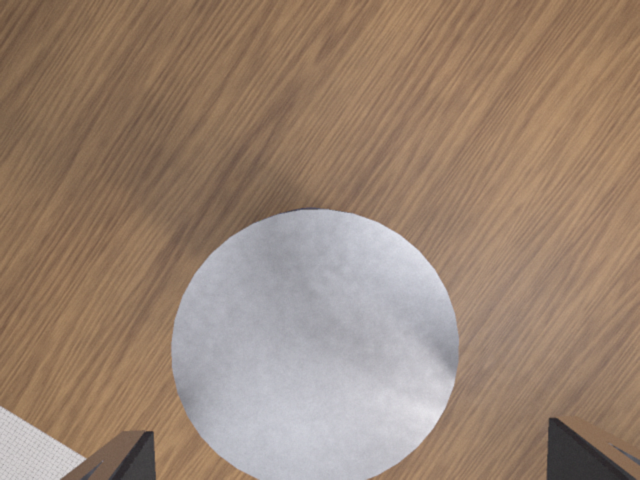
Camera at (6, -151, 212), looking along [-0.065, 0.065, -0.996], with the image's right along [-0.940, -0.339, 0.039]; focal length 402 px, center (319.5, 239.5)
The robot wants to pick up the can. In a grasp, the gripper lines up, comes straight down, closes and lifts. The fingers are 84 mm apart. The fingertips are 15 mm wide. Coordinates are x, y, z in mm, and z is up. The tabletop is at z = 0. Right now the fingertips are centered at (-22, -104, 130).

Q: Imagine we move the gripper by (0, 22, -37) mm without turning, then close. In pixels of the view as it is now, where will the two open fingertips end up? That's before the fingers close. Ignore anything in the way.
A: (176, 452) and (447, 443)

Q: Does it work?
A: No

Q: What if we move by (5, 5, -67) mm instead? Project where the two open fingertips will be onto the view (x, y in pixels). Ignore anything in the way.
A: (204, 359) and (424, 353)

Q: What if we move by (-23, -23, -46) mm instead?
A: (298, 330) and (552, 324)

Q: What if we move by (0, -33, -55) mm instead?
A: (244, 274) and (487, 270)

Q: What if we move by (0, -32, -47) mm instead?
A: (241, 280) and (497, 275)

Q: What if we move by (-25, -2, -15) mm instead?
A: (275, 448) and (599, 436)

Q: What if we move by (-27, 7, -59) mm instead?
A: (281, 399) and (508, 392)
